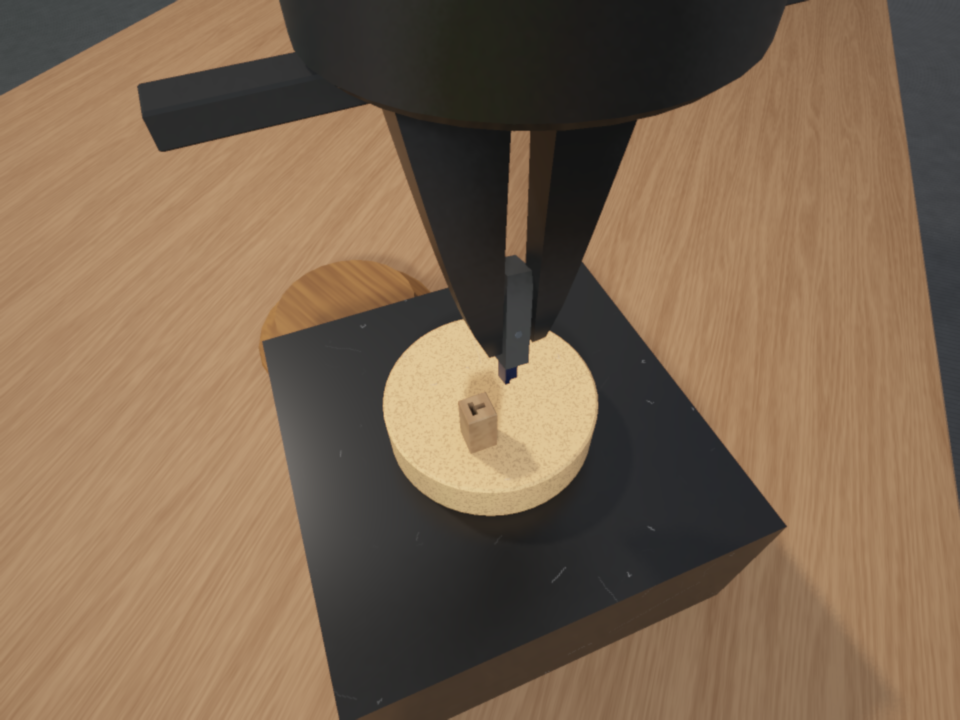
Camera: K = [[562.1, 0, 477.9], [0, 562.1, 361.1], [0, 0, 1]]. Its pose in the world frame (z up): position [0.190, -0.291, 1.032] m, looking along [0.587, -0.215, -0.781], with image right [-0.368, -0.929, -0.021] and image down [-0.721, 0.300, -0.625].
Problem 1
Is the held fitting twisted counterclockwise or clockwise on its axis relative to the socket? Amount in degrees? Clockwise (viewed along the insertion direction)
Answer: counterclockwise, 3 deg
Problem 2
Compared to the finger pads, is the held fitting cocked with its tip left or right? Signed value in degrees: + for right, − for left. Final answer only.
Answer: -7
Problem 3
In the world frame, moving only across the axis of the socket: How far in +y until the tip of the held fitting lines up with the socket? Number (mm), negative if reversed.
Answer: 8.9
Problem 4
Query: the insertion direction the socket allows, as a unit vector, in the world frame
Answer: [0.00, 0.00, -1.00]
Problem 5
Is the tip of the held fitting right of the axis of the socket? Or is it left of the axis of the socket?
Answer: right
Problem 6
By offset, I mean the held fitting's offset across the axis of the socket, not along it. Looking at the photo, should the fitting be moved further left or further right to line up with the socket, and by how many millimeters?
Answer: Further left, 9.5 mm
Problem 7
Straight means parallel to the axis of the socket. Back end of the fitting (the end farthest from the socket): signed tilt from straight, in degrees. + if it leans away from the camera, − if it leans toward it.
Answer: 15°
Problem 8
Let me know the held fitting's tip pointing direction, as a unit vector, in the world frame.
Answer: [-0.24, 0.10, -0.96]
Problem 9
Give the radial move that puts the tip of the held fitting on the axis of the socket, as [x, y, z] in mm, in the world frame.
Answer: [3.5, 8.9, 0.0]
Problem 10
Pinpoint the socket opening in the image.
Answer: [477, 407]
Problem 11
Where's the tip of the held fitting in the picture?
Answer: [508, 378]
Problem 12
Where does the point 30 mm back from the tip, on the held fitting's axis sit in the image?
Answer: [511, 288]
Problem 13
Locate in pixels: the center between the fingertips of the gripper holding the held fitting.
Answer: [512, 341]
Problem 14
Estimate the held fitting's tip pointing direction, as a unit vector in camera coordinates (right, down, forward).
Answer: [0.01, 0.81, 0.59]
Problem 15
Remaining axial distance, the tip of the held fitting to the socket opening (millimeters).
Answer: 14.7 mm
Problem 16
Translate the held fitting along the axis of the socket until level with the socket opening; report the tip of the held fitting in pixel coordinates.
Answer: [507, 406]
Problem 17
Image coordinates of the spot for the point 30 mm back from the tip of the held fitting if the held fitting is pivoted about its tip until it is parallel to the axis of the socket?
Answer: [511, 307]
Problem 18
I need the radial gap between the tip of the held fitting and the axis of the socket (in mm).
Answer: 9.5 mm
